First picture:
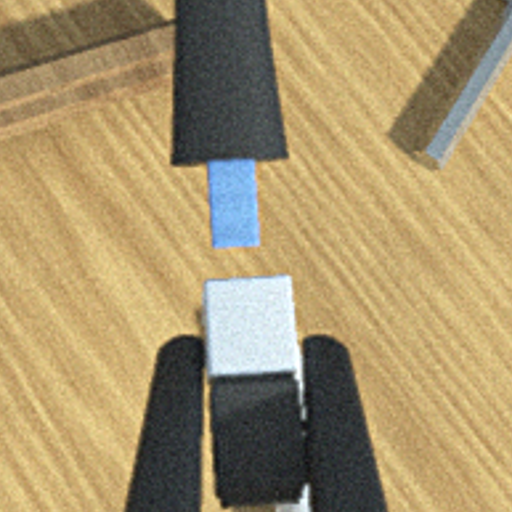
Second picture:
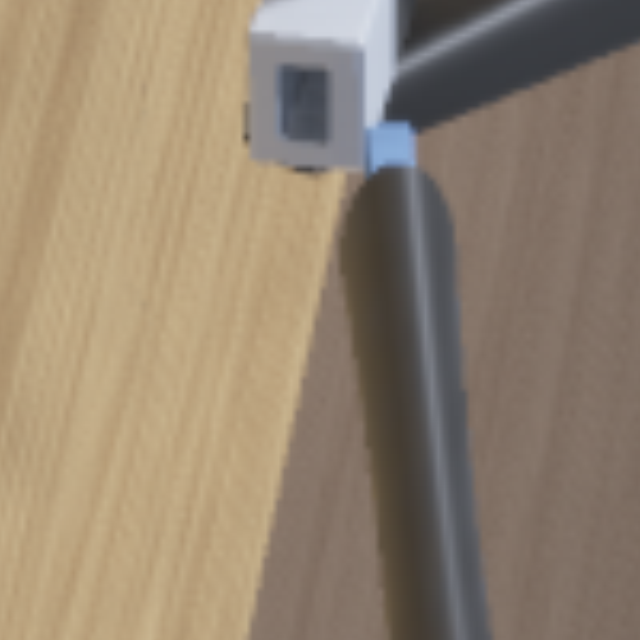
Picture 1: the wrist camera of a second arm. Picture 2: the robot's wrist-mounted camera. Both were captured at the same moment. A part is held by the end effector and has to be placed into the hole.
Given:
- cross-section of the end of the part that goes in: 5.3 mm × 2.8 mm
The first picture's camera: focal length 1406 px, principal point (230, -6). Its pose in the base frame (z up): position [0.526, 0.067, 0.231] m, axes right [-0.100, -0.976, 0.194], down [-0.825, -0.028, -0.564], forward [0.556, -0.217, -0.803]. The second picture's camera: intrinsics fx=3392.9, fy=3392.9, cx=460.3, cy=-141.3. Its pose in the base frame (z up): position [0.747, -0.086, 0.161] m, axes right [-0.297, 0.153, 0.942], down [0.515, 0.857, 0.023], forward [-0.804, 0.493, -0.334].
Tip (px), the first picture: (235, 246)
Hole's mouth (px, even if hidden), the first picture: (245, 284)
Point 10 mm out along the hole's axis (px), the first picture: (238, 201)
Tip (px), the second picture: (387, 158)
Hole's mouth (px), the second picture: (304, 106)
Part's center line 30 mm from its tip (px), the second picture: (423, 494)
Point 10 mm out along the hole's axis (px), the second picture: (271, 203)
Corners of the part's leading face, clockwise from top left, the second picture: (364, 124), (410, 122), (410, 192), (364, 194)
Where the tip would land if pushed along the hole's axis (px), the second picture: (395, 131)
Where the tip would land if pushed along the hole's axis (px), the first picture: (237, 271)
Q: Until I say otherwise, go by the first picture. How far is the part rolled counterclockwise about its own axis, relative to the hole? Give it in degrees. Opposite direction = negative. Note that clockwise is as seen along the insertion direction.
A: 0
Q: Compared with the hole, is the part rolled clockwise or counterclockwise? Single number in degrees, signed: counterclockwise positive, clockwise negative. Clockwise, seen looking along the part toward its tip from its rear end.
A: 0
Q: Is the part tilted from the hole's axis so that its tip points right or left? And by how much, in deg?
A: Left, 1 degree
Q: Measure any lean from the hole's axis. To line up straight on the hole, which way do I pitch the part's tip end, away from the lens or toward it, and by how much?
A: Toward the lens, 14°
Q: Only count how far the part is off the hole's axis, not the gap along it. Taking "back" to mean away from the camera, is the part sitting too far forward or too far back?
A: too far forward
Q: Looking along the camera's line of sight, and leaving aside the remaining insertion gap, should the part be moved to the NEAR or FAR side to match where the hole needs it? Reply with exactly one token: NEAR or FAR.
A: FAR
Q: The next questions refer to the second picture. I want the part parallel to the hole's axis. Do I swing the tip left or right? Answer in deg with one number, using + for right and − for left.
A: +14
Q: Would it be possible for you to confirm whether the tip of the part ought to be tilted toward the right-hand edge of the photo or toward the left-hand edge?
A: It ought to be tilted toward the right-hand edge.
